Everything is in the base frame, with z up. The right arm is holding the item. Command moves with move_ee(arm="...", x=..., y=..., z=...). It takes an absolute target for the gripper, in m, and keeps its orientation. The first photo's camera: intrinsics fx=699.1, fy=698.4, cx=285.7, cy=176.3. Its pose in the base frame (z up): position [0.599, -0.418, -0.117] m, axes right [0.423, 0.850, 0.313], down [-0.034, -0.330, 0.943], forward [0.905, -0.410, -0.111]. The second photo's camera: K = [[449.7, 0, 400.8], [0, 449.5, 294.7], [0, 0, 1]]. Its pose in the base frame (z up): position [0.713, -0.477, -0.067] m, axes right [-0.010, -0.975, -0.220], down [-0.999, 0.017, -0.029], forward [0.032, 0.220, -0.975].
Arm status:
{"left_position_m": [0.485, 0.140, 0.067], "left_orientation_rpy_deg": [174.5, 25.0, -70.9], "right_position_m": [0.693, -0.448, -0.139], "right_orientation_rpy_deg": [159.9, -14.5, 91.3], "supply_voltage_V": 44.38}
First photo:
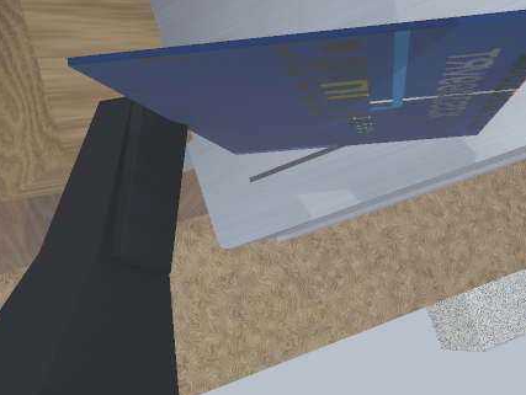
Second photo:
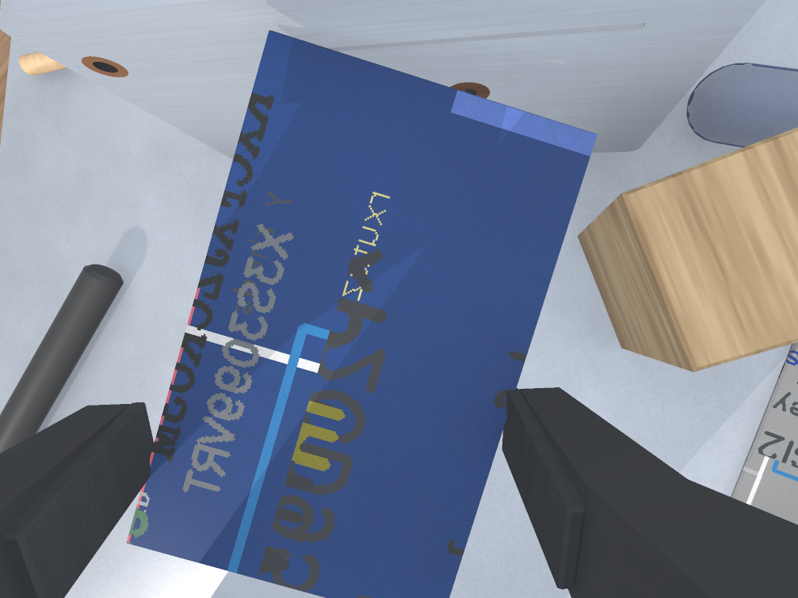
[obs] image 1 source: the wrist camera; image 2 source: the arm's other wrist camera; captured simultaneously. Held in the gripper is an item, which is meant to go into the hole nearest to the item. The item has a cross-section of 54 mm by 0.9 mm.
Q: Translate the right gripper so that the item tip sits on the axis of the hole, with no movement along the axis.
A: move_ee(arm="right", x=0.693, y=-0.451, z=-0.141)
